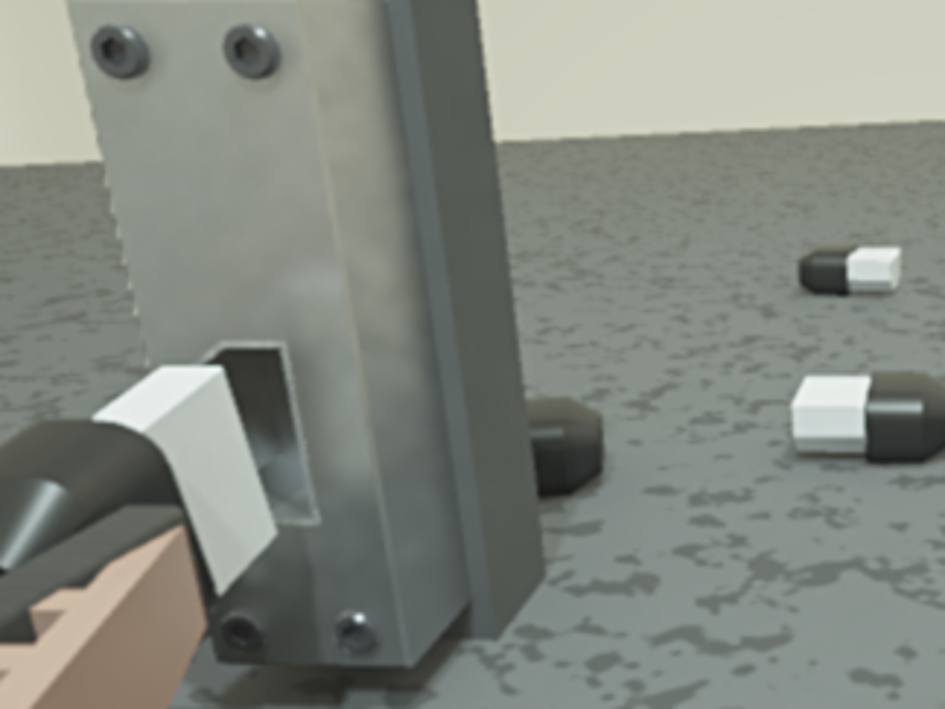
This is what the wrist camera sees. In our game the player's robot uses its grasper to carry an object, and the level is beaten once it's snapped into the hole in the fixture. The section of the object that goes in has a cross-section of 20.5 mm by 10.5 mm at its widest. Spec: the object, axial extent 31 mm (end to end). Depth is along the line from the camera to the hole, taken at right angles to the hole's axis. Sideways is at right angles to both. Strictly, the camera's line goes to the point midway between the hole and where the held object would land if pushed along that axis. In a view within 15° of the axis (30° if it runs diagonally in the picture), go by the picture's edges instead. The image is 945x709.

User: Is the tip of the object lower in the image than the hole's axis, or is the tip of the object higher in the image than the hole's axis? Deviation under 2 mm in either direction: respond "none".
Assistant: none
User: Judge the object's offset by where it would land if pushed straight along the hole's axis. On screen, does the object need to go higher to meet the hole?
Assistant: No
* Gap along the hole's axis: 9.4 mm
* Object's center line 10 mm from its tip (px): [149, 500]
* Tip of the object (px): [204, 452]
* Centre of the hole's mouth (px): [251, 435]
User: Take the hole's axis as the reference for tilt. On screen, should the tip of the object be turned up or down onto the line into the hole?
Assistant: down
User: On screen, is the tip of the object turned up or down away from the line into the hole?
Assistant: up
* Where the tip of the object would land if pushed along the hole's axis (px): [252, 426]
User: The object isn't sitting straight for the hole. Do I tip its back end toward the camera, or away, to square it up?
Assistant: Toward
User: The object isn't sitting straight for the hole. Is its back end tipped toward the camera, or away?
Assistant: Away
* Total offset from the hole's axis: 1.2 mm
